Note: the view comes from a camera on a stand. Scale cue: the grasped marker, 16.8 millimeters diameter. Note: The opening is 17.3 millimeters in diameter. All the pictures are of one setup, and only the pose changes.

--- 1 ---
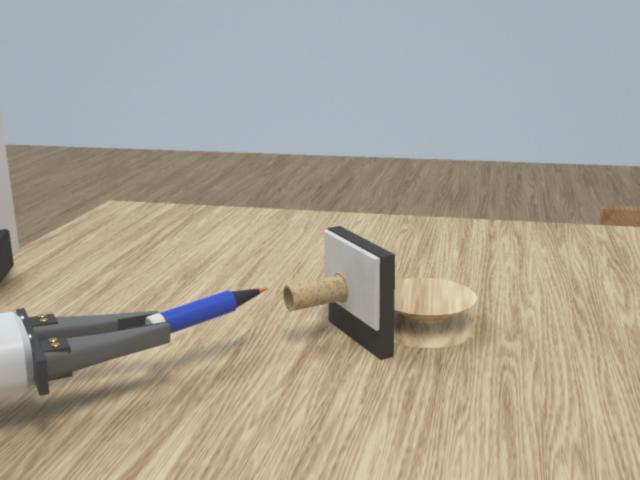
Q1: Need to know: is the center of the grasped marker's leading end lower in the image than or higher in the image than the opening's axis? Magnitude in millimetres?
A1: higher, 10.7 mm
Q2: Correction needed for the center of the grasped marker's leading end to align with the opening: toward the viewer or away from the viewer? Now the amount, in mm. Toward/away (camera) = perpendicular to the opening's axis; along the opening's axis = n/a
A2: toward, 8.7 mm

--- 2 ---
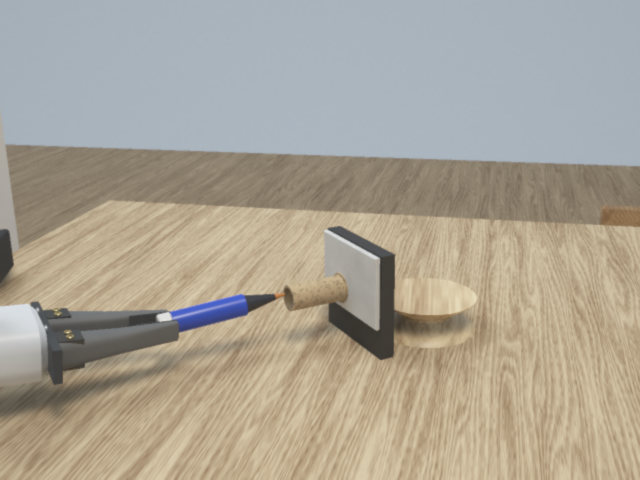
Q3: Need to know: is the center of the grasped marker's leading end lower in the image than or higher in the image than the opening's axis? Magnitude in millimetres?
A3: higher, 3.6 mm
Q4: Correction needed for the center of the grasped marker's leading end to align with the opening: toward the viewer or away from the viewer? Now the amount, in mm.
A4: toward, 4.1 mm

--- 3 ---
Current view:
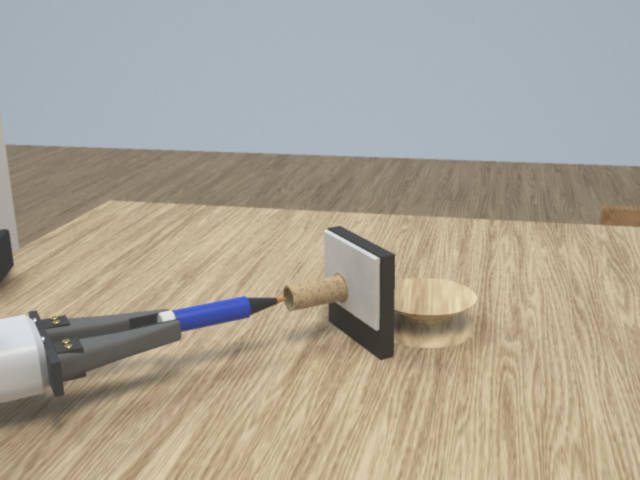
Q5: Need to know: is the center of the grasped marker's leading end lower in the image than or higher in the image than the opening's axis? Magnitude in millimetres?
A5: 0.0 mm
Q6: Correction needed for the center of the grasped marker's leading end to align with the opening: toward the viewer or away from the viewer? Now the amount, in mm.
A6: 0.0 mm

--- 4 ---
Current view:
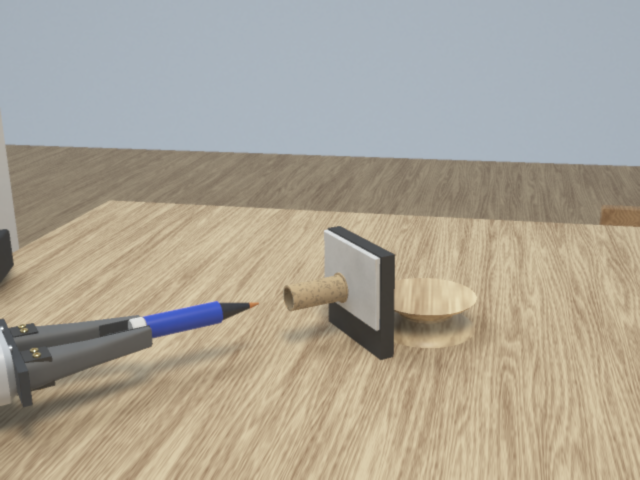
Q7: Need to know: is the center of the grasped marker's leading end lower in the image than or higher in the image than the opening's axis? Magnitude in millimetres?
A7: higher, 0.8 mm
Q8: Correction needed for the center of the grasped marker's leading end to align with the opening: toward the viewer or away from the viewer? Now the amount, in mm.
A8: toward, 4.6 mm

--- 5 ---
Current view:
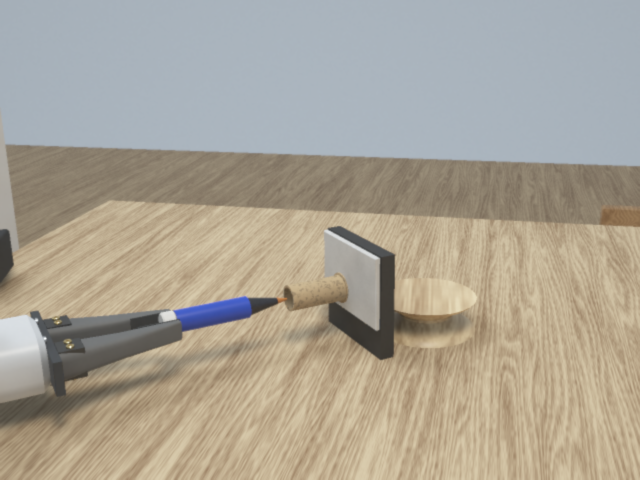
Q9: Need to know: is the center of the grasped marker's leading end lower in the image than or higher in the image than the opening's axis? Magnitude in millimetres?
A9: lower, 0.2 mm
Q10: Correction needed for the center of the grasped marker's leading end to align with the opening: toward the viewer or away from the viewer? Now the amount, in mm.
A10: toward, 1.7 mm

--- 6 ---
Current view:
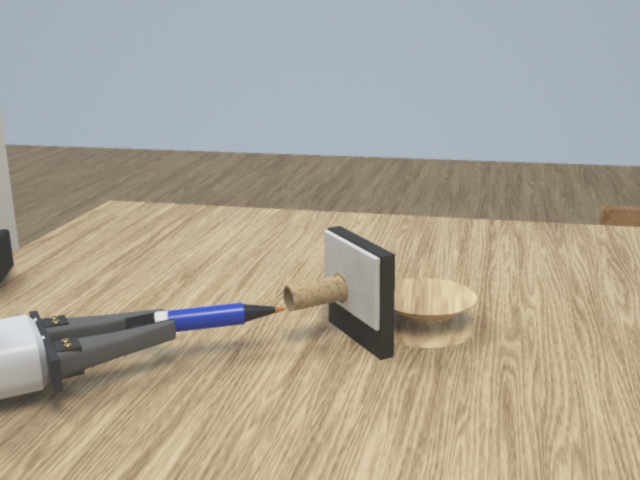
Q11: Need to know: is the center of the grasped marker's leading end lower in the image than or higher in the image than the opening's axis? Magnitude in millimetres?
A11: lower, 7.3 mm
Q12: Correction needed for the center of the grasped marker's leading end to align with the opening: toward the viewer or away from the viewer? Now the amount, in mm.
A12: toward, 3.5 mm
